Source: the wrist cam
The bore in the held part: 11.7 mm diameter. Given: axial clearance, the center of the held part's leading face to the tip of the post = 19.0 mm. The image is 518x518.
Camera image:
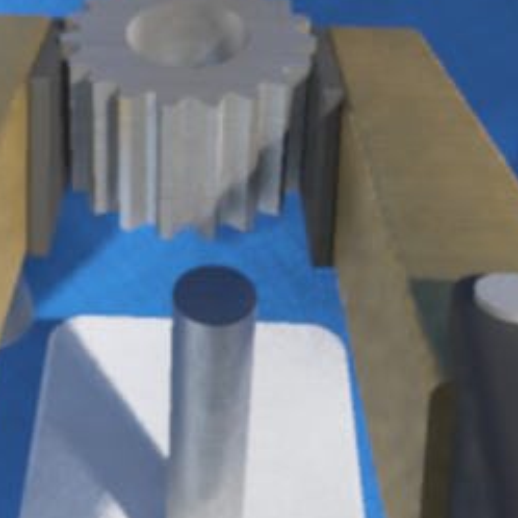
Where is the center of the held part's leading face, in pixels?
[185, 158]
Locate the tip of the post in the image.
[214, 294]
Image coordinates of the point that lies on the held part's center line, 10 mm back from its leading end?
[187, 74]
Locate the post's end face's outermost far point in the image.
[215, 264]
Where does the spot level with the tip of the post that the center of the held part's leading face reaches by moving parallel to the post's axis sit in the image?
[181, 301]
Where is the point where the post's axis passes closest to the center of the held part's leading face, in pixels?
[221, 151]
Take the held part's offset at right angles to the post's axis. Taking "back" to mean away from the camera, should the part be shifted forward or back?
back
